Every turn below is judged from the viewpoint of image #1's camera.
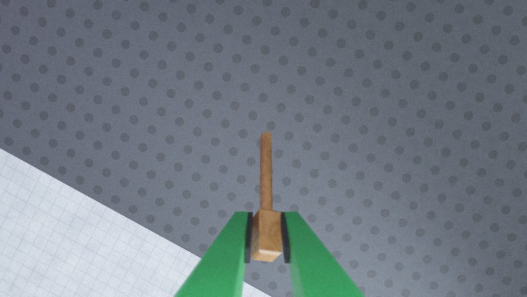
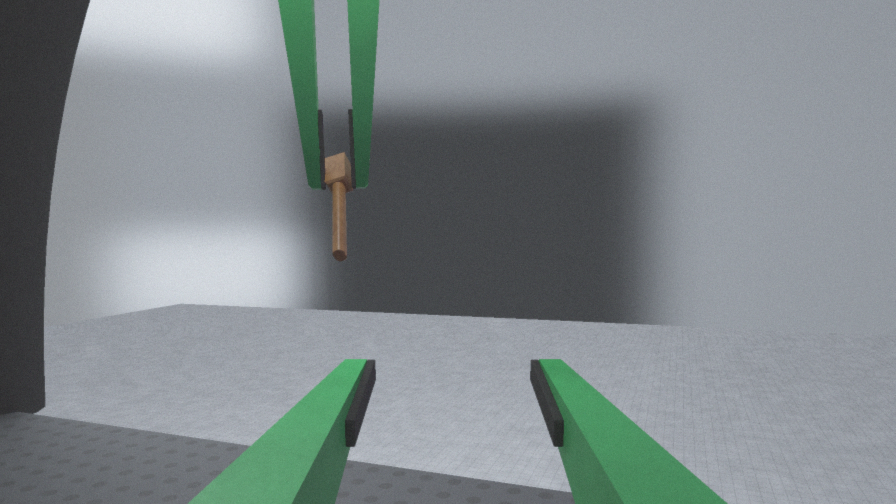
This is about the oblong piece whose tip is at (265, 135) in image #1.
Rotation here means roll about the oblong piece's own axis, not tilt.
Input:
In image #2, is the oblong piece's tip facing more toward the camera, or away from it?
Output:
Toward
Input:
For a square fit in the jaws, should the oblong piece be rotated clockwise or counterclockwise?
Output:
Counterclockwise
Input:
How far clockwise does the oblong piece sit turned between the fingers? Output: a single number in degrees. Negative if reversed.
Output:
20
